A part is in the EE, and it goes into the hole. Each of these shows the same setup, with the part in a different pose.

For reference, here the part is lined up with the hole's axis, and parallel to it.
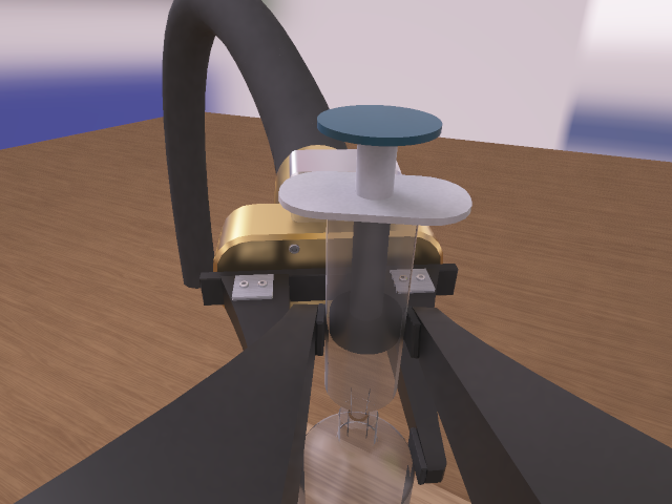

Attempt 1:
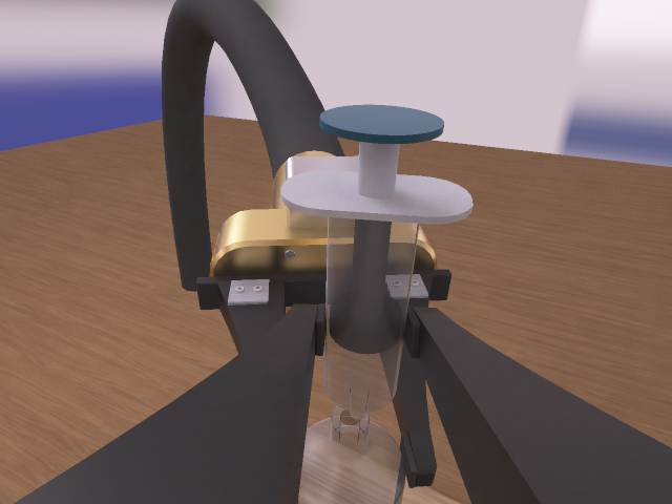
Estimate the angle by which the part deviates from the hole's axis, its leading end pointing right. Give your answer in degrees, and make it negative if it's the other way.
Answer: 0

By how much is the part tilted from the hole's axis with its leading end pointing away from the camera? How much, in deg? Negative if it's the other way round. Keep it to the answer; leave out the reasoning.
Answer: 0
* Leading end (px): [357, 413]
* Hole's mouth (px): [350, 417]
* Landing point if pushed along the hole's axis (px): [357, 421]

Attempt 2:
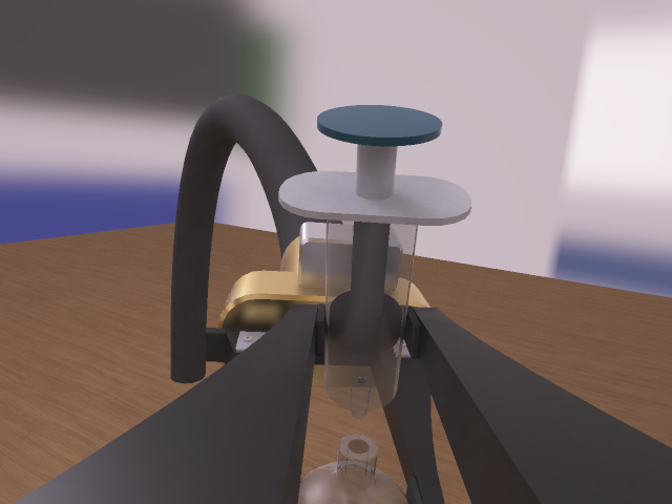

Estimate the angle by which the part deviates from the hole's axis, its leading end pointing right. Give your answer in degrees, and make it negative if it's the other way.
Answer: 2

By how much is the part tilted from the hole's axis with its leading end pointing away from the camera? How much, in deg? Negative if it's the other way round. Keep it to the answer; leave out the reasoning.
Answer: 15
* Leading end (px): [358, 412]
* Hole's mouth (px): [358, 446]
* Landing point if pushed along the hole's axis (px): [355, 441]

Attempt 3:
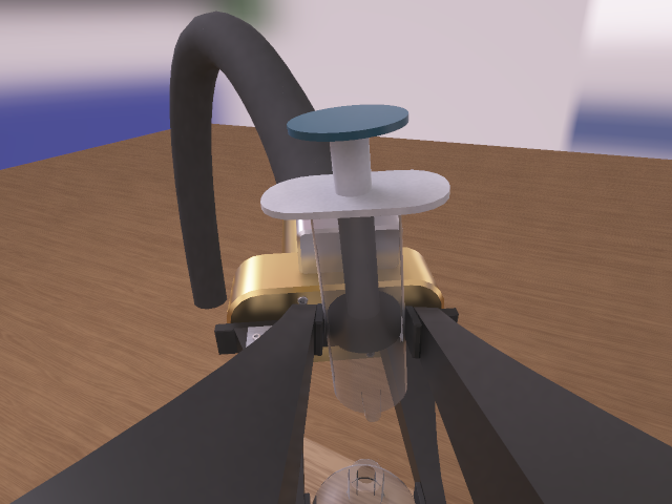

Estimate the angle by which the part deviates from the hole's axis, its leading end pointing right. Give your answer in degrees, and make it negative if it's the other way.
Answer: 5

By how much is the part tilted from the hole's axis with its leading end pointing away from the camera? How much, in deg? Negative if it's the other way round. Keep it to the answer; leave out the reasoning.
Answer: -1
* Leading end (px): [372, 416]
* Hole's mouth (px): [366, 474]
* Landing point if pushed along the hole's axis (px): [370, 472]

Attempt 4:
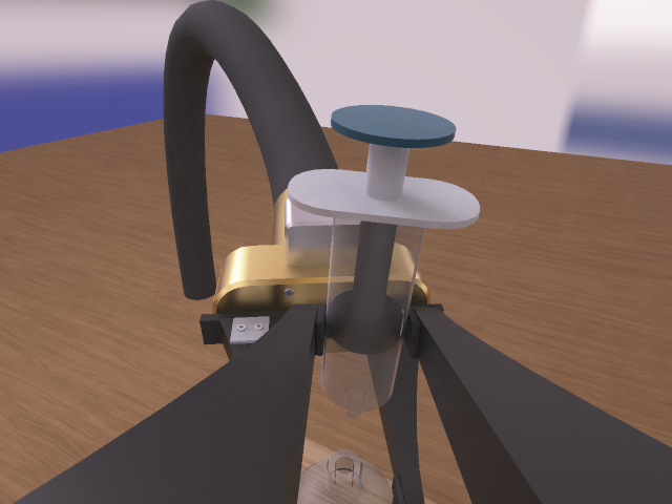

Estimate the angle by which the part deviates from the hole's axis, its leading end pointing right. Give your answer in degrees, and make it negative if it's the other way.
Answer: -3
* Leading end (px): [352, 412]
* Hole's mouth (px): [344, 465]
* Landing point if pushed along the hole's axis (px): [349, 465]

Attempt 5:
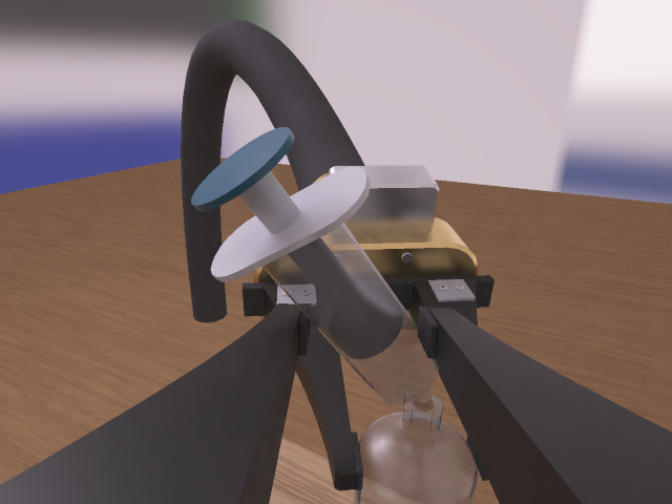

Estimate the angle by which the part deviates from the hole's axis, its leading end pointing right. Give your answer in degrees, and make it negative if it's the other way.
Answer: 29

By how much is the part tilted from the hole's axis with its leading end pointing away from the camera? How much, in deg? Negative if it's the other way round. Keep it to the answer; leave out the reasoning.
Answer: 18
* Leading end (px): [424, 396]
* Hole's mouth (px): [423, 403]
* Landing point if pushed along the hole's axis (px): [423, 404]

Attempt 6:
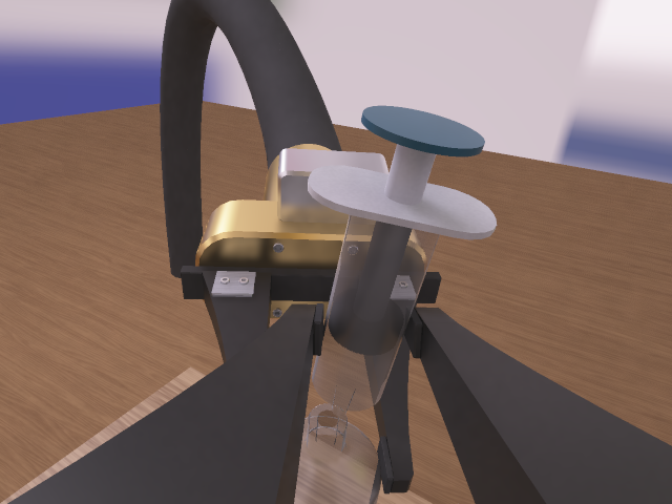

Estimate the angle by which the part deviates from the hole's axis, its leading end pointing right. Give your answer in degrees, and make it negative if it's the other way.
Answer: -6
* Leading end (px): [339, 410]
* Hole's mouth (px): [328, 418]
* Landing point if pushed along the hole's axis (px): [338, 413]

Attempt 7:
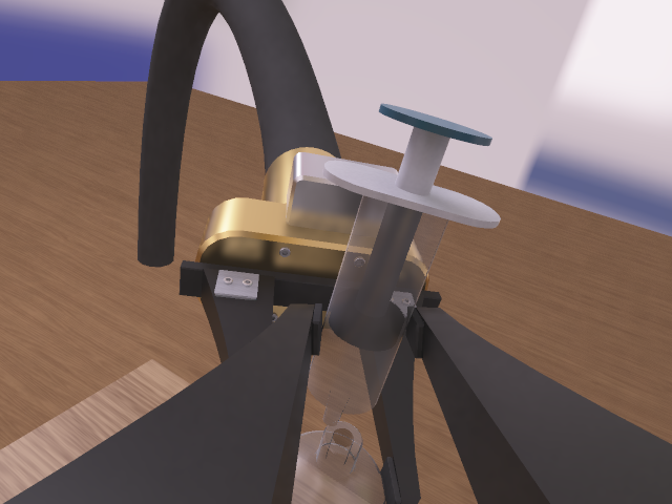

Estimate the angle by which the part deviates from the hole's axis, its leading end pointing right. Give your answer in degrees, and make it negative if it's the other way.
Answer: -1

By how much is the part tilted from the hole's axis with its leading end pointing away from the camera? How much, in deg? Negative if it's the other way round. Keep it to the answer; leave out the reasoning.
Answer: -8
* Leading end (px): [330, 420]
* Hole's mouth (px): [343, 437]
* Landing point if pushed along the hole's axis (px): [327, 429]
